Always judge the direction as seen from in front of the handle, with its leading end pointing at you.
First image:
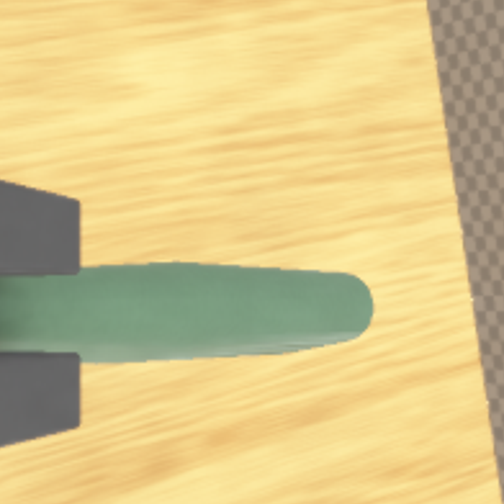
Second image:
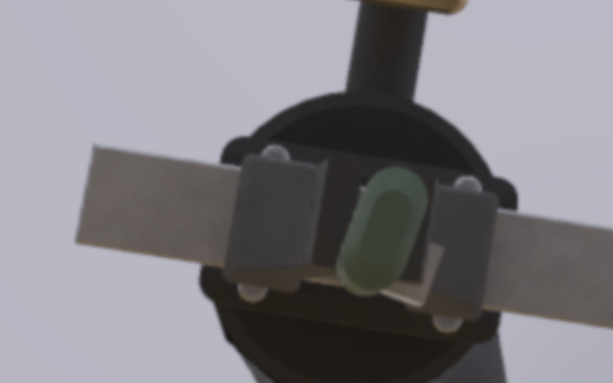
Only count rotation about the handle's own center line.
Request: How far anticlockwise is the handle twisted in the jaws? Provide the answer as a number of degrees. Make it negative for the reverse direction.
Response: -11
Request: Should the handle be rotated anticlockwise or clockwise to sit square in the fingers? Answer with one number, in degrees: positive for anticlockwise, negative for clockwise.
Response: +11
